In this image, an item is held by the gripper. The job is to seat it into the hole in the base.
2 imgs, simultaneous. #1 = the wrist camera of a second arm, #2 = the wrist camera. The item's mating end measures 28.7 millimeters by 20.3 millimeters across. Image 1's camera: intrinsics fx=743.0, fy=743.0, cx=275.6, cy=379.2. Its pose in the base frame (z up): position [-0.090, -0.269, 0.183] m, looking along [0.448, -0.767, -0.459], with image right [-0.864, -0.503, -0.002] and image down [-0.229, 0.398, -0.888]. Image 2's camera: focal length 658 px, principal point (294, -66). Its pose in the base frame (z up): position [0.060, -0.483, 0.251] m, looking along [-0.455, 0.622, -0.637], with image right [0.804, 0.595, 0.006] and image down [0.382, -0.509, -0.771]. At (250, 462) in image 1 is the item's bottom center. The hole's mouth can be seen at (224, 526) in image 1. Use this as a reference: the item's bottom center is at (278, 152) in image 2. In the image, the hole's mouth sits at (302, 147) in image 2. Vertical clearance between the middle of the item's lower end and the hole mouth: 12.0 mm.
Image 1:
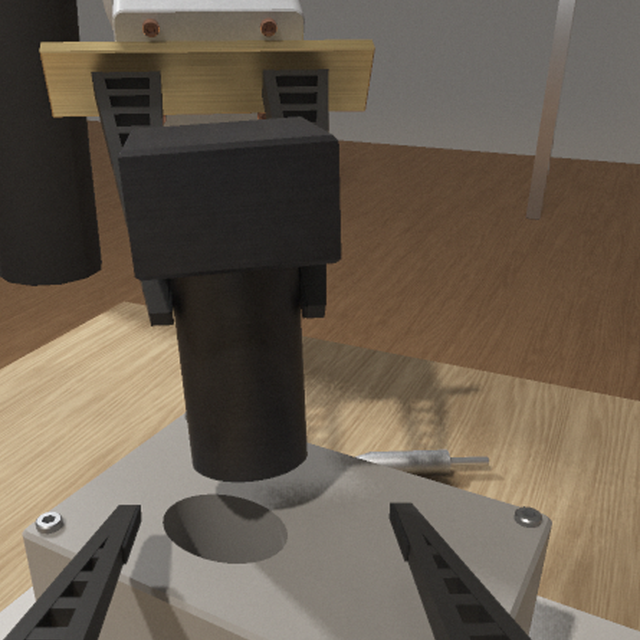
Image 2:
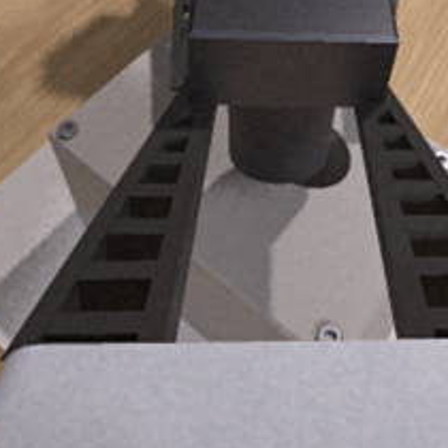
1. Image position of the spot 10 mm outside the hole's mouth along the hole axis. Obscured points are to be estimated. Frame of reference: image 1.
(223, 493)
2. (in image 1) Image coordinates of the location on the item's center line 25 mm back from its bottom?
(242, 370)
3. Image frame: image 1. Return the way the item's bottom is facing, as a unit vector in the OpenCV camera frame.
[0.06, 0.91, 0.42]
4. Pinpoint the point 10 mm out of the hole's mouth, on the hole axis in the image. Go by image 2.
(303, 129)
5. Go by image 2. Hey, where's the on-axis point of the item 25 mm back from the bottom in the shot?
(281, 104)
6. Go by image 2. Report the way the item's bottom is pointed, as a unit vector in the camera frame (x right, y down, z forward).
[-0.06, 0.74, 0.68]
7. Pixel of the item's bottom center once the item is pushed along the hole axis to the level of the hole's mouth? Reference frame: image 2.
(278, 175)
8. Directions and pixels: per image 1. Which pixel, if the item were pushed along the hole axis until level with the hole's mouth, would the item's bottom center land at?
(251, 501)
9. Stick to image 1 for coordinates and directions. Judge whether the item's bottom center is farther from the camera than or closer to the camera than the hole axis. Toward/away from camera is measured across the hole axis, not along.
farther
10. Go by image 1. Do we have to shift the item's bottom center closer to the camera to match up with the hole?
yes
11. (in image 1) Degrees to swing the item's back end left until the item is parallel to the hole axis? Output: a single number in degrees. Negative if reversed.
-3
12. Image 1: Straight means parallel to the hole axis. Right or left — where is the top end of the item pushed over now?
It is pushed over to the left.
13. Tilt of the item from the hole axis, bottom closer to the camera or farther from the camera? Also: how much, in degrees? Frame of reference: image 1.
3° closer
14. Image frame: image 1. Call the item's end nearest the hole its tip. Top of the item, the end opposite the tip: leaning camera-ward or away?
Away
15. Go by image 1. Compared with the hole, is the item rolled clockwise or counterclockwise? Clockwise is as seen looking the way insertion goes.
counterclockwise
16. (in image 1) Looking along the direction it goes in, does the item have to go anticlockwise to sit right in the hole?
No
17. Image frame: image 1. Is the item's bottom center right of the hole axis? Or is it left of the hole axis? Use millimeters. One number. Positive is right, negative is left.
7
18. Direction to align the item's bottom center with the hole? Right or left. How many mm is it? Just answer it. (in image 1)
7 mm left
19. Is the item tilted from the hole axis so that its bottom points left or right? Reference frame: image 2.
left
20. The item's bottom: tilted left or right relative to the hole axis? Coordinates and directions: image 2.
left
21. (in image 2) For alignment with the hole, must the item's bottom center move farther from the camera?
yes
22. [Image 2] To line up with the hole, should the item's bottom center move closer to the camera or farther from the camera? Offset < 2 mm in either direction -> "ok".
farther
